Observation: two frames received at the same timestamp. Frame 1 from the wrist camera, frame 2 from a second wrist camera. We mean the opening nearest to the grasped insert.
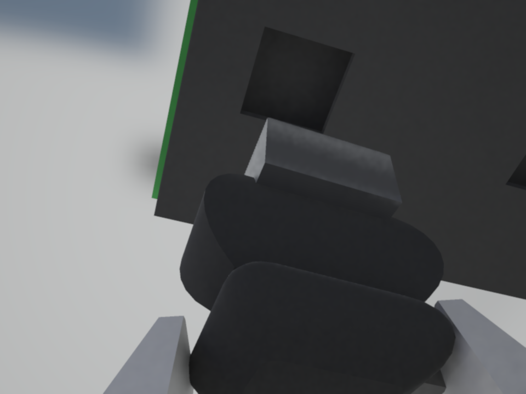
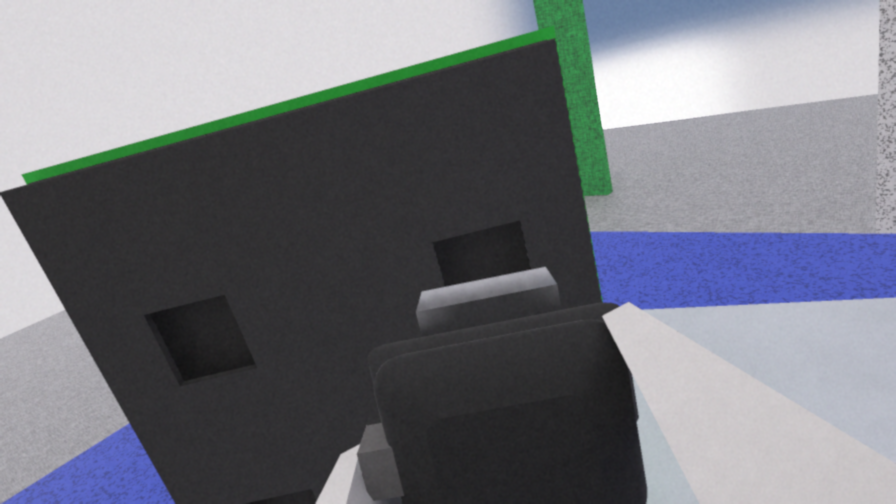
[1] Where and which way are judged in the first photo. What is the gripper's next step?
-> Swing the grasped insert's rear end 4° right and 8° closer to the camera, pivoting on its tip. Roll it 2° counterclockwise, as seen from its rear end. Shift the grasped insert 1.3 mm right and 3.8 mm closer to the camera. Then slide it straight in.
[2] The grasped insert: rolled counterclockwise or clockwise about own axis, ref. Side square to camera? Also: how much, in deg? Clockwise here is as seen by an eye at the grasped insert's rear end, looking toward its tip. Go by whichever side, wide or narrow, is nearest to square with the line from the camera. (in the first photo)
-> Clockwise, 24°
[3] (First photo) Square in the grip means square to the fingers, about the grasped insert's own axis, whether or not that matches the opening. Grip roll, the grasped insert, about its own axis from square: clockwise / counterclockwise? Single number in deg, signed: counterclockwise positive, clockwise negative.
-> -20
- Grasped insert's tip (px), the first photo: (305, 180)
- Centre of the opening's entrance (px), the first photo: (295, 84)
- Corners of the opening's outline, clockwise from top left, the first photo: (264, 26), (355, 53), (322, 135), (239, 113)
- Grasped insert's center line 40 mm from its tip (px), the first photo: (313, 383)
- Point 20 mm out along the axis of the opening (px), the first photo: (301, 116)
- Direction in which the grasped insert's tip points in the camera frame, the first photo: [0.04, -0.67, 0.74]
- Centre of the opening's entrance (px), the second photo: (486, 272)
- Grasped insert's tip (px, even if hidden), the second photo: (494, 335)
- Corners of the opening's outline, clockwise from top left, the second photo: (431, 242), (520, 220), (538, 300), (454, 321)
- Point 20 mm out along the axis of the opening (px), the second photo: (493, 305)
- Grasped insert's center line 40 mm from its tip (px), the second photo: (515, 458)
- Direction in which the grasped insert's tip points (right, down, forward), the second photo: [0.03, -0.19, 0.98]
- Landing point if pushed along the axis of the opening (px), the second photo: (480, 259)
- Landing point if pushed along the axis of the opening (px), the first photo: (292, 99)
